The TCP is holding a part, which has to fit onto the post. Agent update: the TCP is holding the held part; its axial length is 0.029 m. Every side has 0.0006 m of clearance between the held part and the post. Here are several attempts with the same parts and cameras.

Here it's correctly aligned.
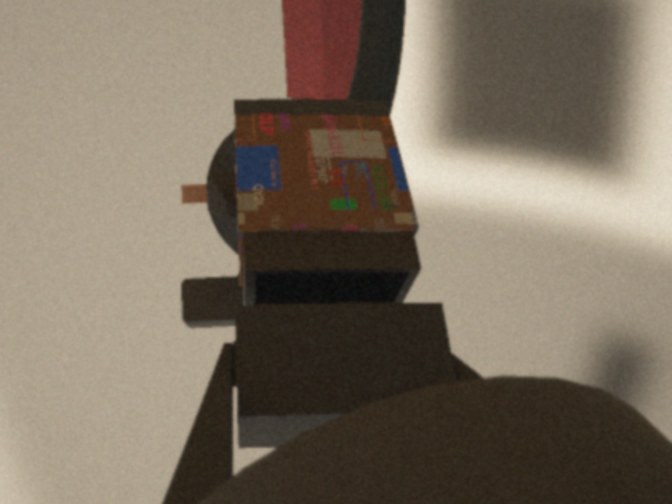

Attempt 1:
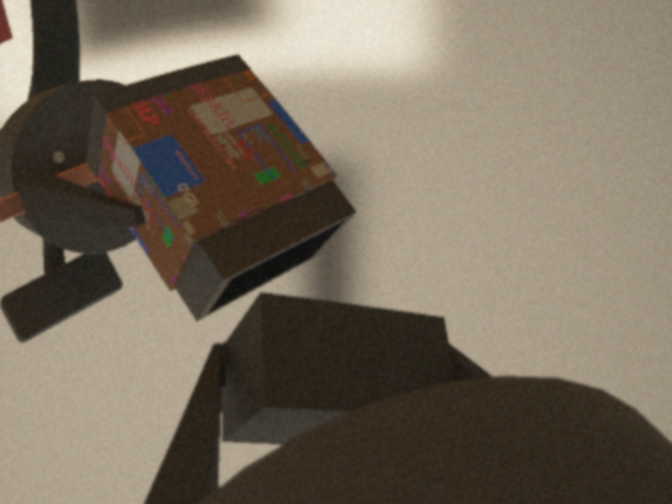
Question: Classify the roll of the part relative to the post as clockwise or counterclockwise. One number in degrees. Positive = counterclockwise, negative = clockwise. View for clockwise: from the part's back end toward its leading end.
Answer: -1

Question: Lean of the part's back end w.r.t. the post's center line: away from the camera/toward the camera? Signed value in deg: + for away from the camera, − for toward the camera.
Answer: -24

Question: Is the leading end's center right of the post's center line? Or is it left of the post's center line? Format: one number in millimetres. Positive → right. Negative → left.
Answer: +2
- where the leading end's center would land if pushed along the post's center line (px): (282, 261)
